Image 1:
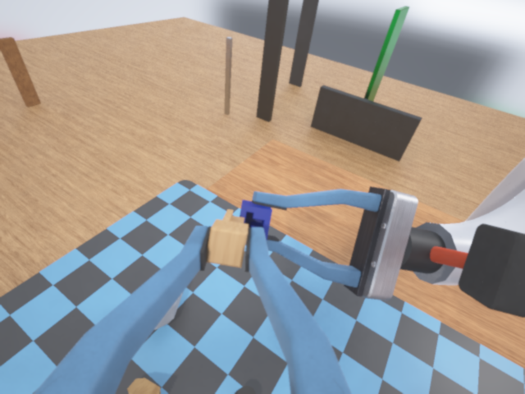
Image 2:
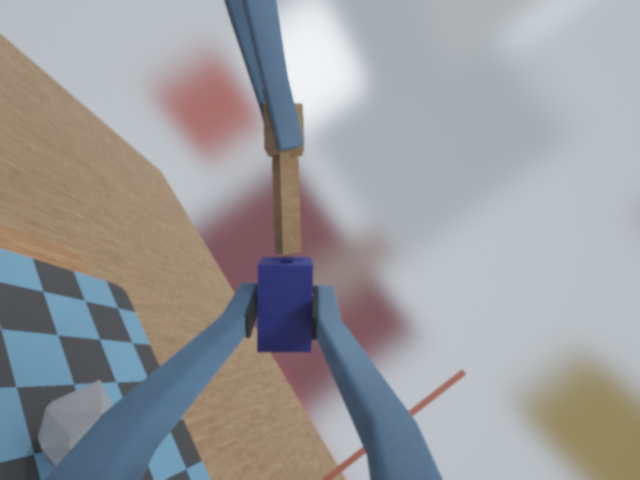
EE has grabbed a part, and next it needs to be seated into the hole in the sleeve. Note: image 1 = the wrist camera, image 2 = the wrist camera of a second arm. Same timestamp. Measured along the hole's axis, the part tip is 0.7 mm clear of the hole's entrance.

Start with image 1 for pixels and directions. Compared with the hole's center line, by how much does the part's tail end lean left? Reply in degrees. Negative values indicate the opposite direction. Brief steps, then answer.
Tip at [235, 218]
50 mm back along its center line: [229, 237]
If it were straight, that would be at [231, 234]
The difference has a component of 1.7 px left
At about 1.83 px/mm, that's 1.7 / 1.83 = 0.9 mm
Its tail end leans asin(0.9 / 50) = 1° that way, so its tip points right
=> 1
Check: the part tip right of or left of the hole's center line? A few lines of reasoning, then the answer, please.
Tip at [235, 218], hole at [254, 222]
Gap along the axis ≈ 0.7 mm
Pushed straight in, it lands at [235, 218]
Its miss has a component of 19.0 px left
Scale that way ≈ 1.38 px/mm
Offset = 19.0 / 1.38 = 13.8 mm
=> left
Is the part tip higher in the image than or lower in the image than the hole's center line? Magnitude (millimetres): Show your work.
Tip at [235, 218], hole at [254, 222]
Gap along the axis ≈ 0.7 mm
Pushed straight in, it lands at [235, 218]
Its miss has a component of 4.1 px up in the image
Scale that way ≈ 1.36 px/mm
Offset = 4.1 / 1.36 = 3.0 mm
=> higher, 3.0 mm
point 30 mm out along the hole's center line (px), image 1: [255, 231]
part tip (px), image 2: [288, 254]
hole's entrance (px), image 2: [286, 260]
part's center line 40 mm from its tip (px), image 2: [285, 170]
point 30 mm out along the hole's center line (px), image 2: [287, 192]
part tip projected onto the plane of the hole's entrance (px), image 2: [288, 256]
